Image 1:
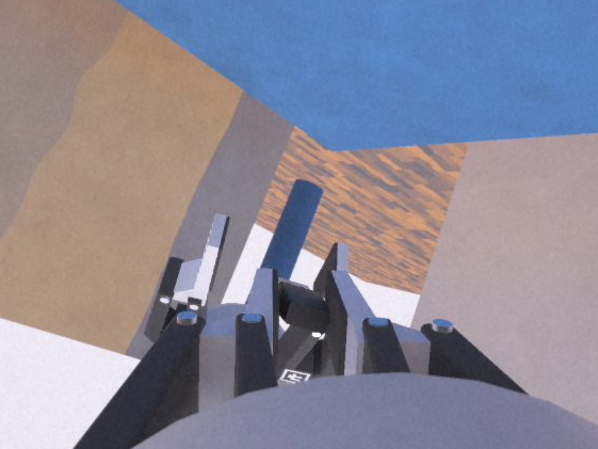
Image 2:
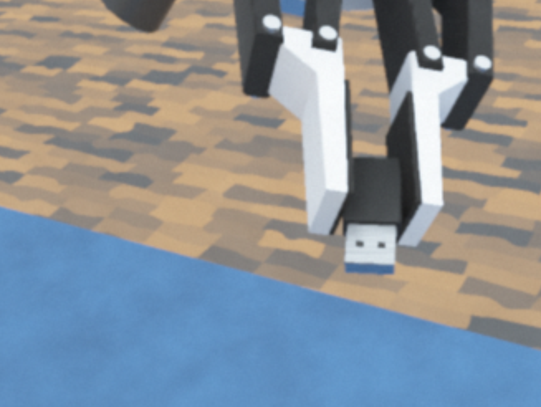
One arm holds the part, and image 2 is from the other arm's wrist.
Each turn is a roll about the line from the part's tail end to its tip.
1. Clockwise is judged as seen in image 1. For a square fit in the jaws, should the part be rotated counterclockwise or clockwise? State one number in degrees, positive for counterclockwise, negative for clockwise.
16
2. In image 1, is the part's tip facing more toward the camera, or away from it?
away
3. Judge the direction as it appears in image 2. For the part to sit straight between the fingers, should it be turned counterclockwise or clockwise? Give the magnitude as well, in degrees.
16° clockwise
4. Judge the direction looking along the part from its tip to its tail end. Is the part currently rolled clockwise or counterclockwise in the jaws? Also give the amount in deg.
16° counterclockwise
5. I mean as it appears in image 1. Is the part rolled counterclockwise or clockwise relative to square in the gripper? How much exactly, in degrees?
16° clockwise
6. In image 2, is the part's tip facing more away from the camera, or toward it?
toward
